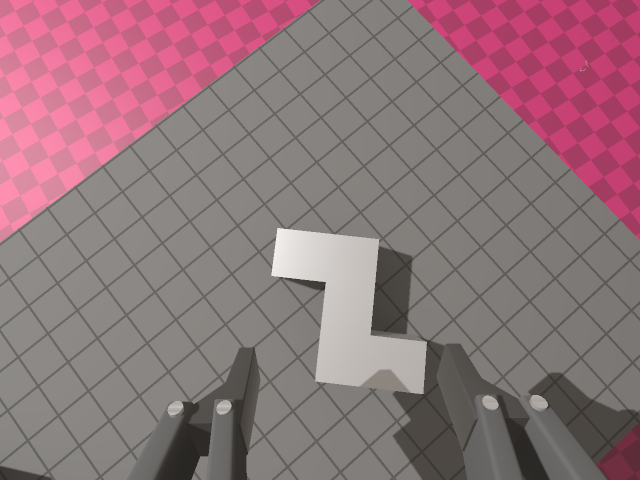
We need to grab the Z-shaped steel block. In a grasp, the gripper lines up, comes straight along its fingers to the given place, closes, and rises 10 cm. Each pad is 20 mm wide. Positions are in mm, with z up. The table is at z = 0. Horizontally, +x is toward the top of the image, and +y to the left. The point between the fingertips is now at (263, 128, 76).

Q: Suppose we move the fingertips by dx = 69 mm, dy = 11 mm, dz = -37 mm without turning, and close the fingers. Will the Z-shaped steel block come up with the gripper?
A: No

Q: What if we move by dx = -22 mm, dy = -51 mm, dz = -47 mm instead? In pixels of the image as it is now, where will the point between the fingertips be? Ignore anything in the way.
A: (439, 385)

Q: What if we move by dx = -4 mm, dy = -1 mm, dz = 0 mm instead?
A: (351, 372)
